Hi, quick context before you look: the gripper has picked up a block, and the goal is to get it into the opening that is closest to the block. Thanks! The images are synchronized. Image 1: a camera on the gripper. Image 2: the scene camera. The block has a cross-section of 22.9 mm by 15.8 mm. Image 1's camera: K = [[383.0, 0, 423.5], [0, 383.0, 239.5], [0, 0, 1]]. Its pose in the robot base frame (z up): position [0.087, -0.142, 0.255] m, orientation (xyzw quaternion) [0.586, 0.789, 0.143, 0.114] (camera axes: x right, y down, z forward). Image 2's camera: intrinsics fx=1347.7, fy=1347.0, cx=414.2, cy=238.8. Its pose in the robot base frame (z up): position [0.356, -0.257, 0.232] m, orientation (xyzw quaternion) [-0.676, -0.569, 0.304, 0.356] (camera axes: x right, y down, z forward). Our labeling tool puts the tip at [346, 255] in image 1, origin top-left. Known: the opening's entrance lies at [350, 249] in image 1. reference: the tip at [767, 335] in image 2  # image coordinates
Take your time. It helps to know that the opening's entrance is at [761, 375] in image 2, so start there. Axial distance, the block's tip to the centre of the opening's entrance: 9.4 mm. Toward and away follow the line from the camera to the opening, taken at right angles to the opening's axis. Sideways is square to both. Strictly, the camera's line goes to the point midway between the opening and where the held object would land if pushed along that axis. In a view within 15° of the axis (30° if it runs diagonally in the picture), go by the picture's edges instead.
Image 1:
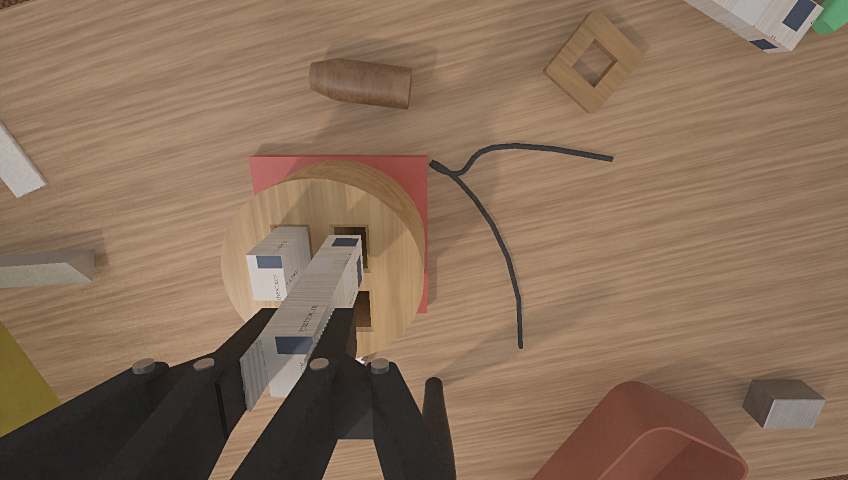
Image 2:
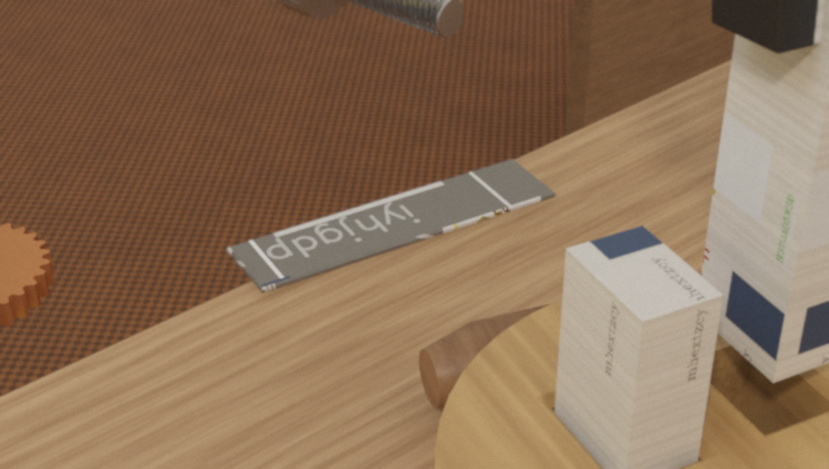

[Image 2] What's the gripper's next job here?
It's lined up and straight, so slide it straight in.
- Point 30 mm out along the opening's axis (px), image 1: [337, 274]
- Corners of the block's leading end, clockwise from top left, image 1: [329, 234], [360, 234], [363, 276], [333, 276]
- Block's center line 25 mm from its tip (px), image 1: [335, 278]
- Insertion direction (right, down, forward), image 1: [0.01, -0.36, 0.93]
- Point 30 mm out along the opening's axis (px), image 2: [785, 245]
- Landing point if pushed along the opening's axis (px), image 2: [760, 374]
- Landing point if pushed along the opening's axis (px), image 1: [350, 248]
